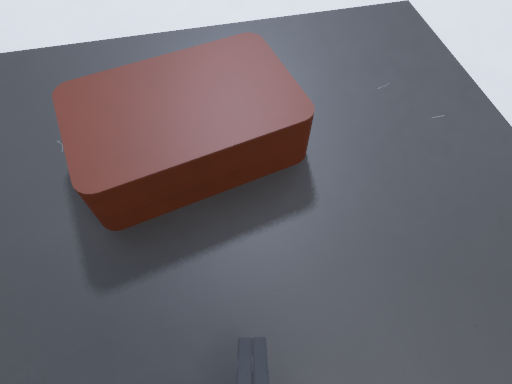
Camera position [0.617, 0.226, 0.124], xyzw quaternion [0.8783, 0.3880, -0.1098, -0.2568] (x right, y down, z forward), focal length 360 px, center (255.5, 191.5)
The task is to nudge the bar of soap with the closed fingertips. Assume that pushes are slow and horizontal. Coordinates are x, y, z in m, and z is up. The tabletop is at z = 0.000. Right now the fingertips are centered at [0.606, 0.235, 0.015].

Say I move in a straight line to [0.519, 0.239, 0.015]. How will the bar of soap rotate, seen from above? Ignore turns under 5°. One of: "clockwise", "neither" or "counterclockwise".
clockwise
